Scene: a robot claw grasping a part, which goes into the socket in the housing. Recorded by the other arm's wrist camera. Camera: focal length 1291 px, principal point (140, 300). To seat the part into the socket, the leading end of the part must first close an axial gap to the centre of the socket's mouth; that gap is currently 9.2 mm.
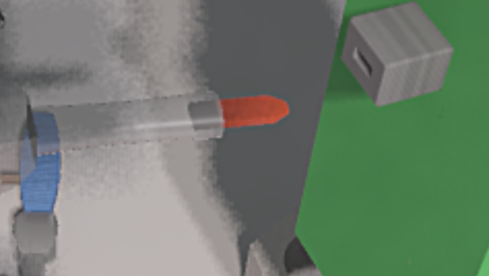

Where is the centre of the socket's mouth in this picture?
(362, 62)
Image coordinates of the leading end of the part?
(287, 107)
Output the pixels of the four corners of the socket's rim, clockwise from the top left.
(355, 47), (371, 68), (369, 77), (353, 56)
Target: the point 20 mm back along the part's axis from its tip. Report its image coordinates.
(123, 122)
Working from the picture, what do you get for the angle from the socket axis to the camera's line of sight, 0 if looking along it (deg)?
62.2
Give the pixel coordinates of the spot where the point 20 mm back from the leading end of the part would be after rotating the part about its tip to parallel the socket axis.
(131, 149)
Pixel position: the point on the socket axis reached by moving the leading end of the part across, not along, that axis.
(293, 81)
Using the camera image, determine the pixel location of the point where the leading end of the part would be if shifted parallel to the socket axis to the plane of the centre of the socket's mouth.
(354, 89)
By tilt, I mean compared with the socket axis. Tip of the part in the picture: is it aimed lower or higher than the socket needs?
lower
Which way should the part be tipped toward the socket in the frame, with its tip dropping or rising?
rising
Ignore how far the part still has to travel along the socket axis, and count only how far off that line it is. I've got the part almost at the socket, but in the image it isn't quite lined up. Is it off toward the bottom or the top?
bottom
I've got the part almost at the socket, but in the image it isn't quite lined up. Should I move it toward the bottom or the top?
top
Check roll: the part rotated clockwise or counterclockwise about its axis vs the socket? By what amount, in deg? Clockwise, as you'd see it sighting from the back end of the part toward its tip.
Can't tell exactly from this view: probably between 17.0 deg clockwise and 15.0 deg counterclockwise. A closer look or another angle would help.
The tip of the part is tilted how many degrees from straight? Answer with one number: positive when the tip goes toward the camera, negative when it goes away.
+4.7°
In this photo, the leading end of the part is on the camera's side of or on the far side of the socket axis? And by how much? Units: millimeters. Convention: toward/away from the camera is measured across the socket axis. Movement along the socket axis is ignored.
3.5 mm to the far side
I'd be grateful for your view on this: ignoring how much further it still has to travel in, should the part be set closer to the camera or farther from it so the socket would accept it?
closer
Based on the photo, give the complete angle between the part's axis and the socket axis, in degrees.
10.5
